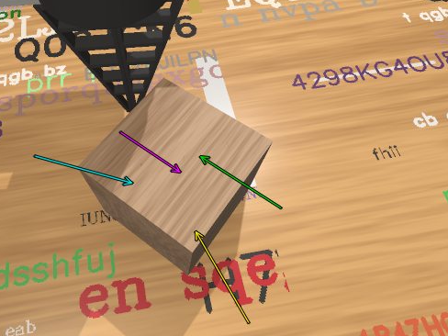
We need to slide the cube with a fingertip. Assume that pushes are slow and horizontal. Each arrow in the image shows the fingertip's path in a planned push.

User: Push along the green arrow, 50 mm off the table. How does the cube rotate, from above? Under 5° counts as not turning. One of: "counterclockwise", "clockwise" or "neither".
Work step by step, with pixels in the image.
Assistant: The push goes from (281, 207) to (200, 156).
In the image, it goes mostly left.
The center of mass is at (176, 181). Projected to the push's height, it's at (176, 167).
The push's line passes above the center of mass.
Pushing left, above the center of mass, turns it counterclockwise.
Answer: counterclockwise
